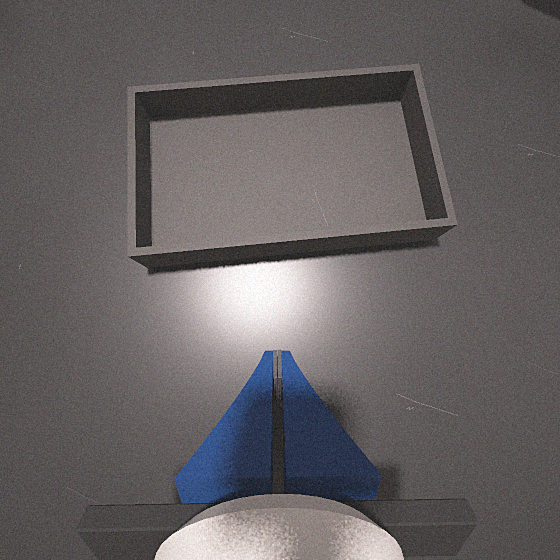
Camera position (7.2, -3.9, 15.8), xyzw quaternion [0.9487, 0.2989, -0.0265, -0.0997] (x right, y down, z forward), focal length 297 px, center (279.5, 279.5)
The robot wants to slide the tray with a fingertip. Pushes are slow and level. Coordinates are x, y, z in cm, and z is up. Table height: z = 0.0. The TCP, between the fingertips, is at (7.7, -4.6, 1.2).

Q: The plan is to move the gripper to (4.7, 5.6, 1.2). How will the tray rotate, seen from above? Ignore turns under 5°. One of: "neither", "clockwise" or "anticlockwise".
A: anticlockwise

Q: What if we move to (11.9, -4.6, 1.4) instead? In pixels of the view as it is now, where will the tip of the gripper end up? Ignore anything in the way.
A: (354, 416)
